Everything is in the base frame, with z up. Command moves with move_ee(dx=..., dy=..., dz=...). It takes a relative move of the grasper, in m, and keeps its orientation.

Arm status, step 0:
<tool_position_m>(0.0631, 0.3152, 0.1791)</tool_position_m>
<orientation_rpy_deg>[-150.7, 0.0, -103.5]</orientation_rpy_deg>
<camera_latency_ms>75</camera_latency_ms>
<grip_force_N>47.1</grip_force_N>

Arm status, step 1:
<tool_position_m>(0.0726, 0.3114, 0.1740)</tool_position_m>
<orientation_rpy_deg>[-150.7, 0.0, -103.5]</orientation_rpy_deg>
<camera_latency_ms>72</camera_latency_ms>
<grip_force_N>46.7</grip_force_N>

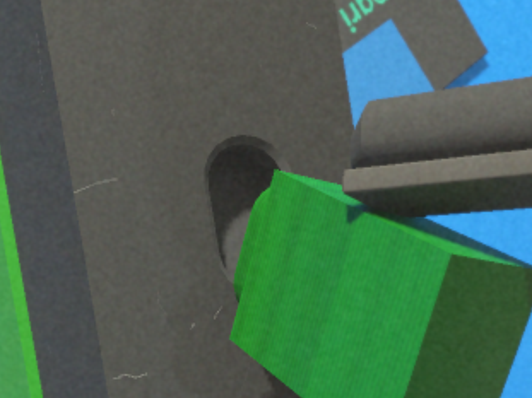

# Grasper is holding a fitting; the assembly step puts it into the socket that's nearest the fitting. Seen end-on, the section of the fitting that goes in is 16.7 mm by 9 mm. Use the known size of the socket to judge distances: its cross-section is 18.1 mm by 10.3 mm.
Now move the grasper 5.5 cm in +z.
move_ee(dx=0.0000, dy=0.0000, dz=0.0550)

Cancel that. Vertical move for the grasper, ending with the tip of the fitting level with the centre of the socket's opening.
move_ee(dx=0.0000, dy=0.0000, dz=-0.0039)

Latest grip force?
46.7 N

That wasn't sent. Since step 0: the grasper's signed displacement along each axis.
(0.0095, -0.0038, -0.0051)
